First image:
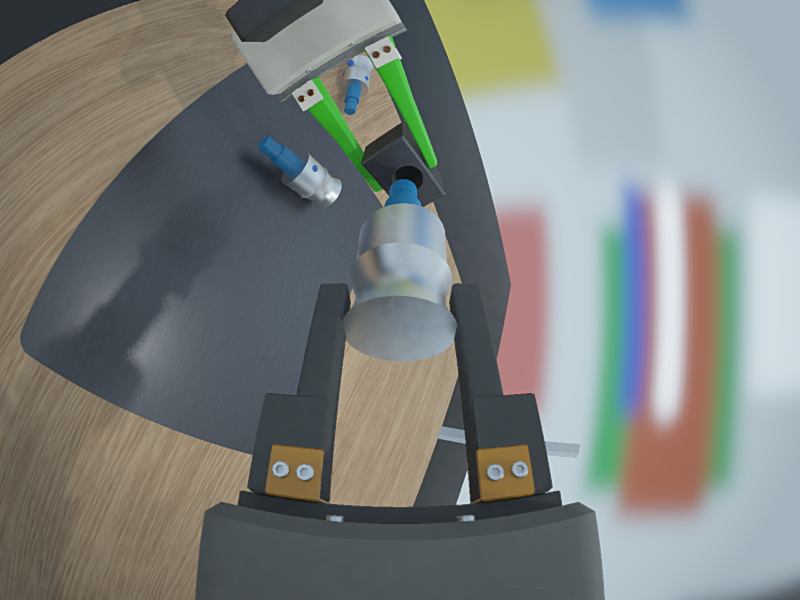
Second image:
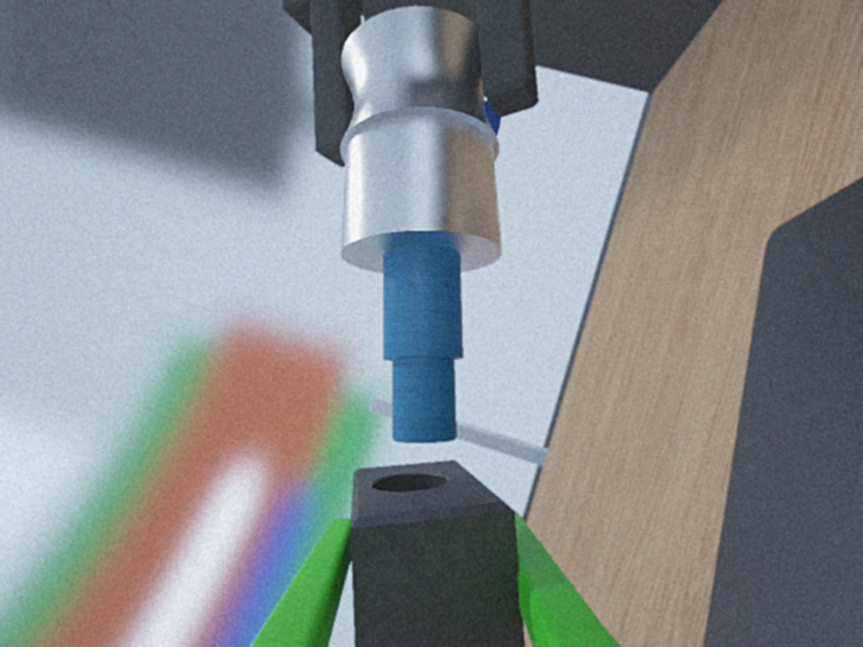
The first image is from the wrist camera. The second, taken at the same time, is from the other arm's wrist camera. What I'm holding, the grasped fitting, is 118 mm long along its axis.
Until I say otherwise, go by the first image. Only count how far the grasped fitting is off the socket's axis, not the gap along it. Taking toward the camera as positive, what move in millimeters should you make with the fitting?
3.4 mm

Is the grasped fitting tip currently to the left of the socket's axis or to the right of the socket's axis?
Left

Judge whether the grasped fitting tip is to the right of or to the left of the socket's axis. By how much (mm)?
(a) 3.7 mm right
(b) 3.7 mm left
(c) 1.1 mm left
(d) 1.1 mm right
b

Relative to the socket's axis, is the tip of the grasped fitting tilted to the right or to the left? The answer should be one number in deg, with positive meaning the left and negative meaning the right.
-1

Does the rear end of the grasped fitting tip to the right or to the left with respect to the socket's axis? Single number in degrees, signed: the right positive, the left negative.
-1

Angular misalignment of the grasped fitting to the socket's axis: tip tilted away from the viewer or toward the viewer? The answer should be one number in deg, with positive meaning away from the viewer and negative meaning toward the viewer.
-3

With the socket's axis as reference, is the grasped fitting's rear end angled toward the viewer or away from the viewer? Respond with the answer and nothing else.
Away
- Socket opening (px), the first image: (408, 179)
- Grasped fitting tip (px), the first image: (403, 190)
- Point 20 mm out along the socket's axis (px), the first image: (408, 191)
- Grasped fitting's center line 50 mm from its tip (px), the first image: (402, 234)
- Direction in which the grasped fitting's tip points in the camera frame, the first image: [0.02, -0.77, 0.64]
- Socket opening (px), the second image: (409, 481)
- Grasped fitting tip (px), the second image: (424, 440)
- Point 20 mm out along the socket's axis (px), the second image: (406, 409)
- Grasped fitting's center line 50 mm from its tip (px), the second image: (422, 270)
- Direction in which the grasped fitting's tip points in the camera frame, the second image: [0.02, 0.99, -0.15]
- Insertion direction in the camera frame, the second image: [0.06, 0.99, -0.12]
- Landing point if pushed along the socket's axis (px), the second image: (426, 479)
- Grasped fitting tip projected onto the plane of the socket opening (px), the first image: (403, 183)

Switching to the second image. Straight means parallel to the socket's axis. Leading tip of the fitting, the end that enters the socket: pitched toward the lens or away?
Toward the lens

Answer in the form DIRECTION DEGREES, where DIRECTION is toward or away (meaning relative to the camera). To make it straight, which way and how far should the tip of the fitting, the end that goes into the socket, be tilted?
away 2

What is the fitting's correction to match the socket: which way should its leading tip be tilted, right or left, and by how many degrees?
Right, 2 degrees

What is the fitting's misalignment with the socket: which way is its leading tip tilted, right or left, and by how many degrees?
Left, 2 degrees
